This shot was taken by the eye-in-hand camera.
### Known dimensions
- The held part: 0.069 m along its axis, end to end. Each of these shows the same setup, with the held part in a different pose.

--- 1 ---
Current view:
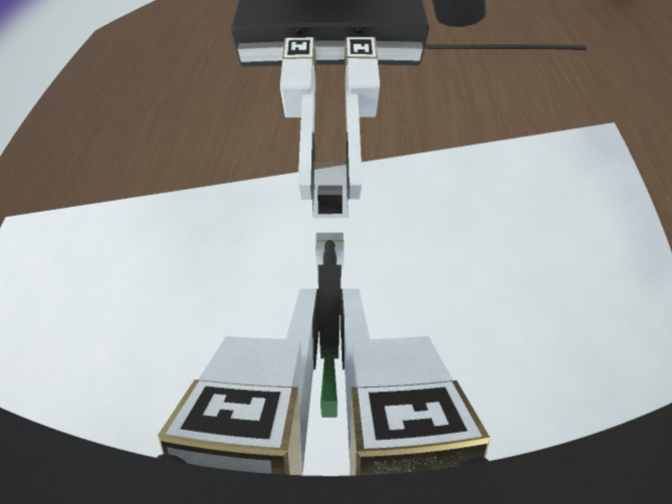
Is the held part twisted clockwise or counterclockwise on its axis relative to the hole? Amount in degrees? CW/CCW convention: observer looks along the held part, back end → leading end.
0 deg
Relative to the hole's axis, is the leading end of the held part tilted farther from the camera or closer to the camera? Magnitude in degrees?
0 deg
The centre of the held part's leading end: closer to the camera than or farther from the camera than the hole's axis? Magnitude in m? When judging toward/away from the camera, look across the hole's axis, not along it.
0.000 m
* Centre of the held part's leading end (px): [330, 241]
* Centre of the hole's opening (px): [330, 204]
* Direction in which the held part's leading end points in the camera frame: [0.00, -0.55, 0.84]

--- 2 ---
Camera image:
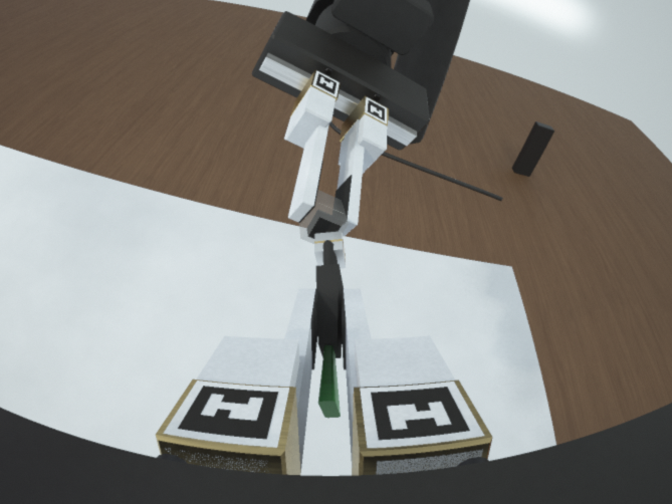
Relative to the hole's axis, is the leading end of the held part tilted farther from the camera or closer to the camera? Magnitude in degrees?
10 deg closer
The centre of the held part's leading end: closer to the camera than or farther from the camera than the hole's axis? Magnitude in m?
0.006 m closer
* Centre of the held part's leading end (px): [330, 241]
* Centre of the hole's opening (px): [324, 231]
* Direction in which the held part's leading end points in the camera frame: [0.00, -0.55, 0.84]

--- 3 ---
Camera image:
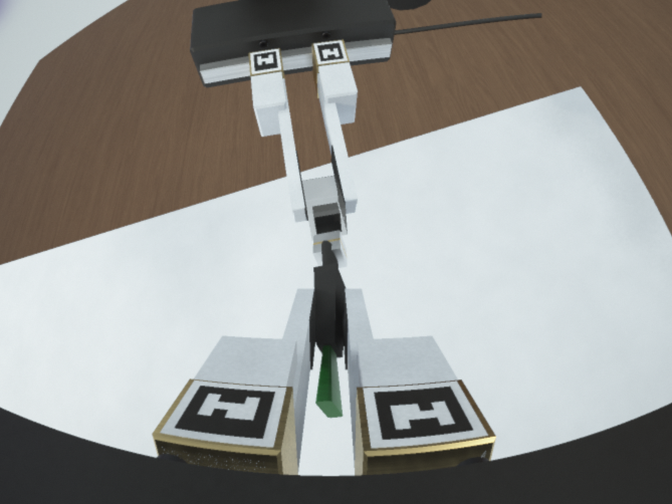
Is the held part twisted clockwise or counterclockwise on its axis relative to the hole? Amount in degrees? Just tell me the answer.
11 deg counterclockwise
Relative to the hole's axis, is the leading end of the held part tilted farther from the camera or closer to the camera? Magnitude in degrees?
3 deg farther
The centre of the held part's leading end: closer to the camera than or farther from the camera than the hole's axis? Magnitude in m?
0.003 m closer
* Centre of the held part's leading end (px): [330, 241]
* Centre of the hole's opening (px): [328, 224]
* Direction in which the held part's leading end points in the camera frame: [0.00, -0.55, 0.84]

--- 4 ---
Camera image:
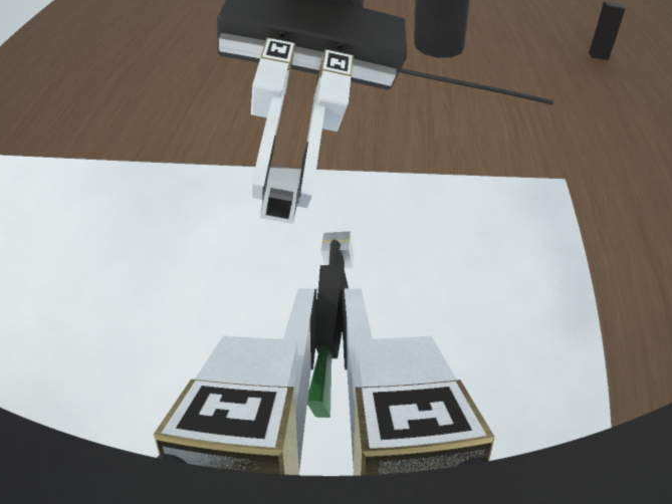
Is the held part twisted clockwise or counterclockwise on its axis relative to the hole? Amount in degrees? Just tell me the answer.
23 deg counterclockwise
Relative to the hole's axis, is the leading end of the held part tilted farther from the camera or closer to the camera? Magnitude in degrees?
2 deg closer
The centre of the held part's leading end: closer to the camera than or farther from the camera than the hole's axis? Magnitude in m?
0.007 m closer
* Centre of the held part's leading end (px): [339, 241]
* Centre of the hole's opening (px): [278, 208]
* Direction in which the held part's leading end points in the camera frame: [0.09, -0.56, 0.83]

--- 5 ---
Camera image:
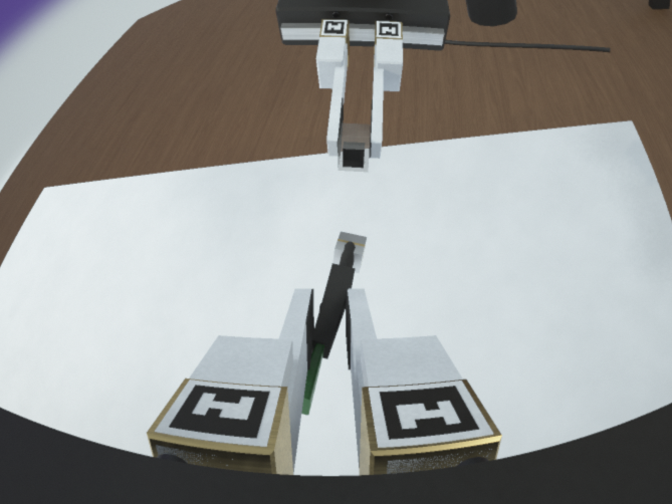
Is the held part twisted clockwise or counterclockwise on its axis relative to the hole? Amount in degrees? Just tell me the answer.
5 deg clockwise
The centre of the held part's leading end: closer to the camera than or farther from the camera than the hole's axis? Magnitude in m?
0.003 m farther
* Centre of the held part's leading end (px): [352, 243]
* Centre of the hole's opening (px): [353, 158]
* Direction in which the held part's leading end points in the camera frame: [0.24, -0.53, 0.81]

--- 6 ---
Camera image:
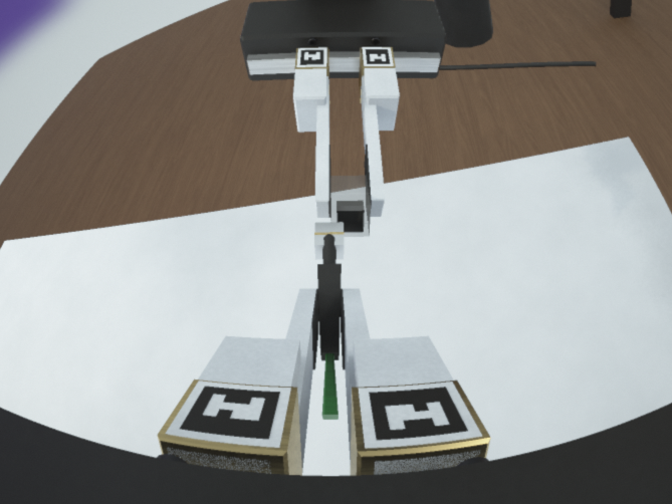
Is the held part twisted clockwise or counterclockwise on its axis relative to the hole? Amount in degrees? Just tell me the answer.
1 deg clockwise
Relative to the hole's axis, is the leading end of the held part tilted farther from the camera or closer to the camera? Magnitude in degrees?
18 deg closer
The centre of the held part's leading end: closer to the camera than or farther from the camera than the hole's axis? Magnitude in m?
0.003 m closer
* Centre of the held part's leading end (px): [329, 229]
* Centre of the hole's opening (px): [350, 221]
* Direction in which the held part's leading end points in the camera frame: [-0.01, -0.72, 0.69]

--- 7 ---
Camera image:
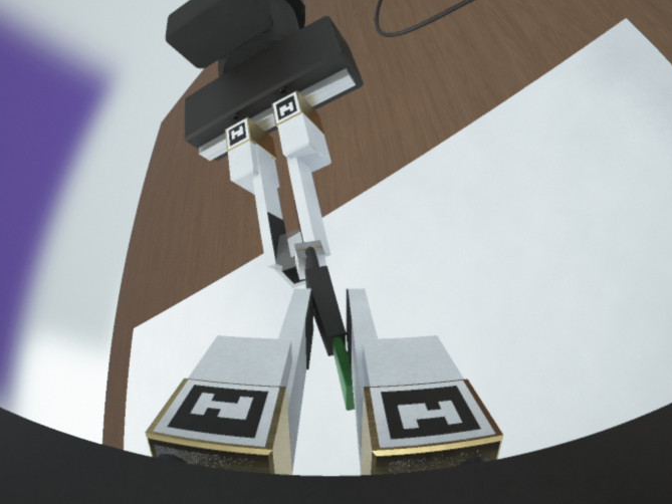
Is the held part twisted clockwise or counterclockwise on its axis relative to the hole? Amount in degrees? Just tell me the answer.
28 deg clockwise
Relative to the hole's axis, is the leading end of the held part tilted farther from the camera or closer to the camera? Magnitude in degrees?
10 deg farther
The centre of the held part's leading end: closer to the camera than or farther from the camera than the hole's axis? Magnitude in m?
0.029 m closer
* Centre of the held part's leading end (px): [307, 251]
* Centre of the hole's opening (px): [297, 274]
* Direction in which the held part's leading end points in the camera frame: [-0.23, -0.40, 0.89]

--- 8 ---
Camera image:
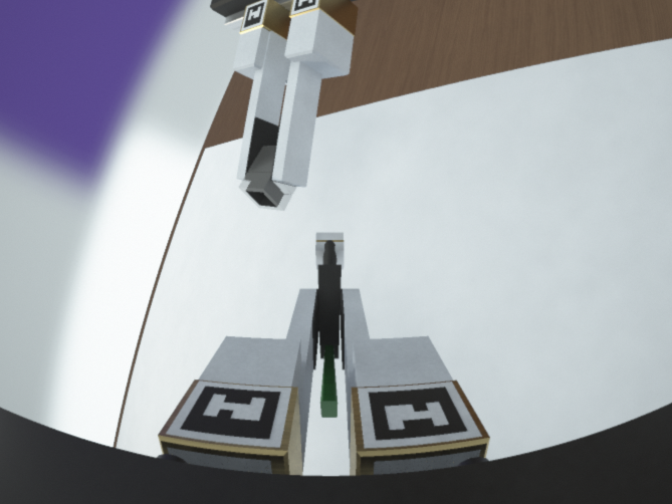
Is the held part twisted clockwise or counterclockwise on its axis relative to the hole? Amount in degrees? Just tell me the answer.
25 deg clockwise
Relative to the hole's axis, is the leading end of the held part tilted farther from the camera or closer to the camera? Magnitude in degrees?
29 deg farther
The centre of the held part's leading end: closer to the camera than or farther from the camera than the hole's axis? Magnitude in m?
0.011 m closer
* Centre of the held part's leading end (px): [330, 241]
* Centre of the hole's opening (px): [261, 199]
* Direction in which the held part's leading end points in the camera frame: [0.00, -0.55, 0.84]
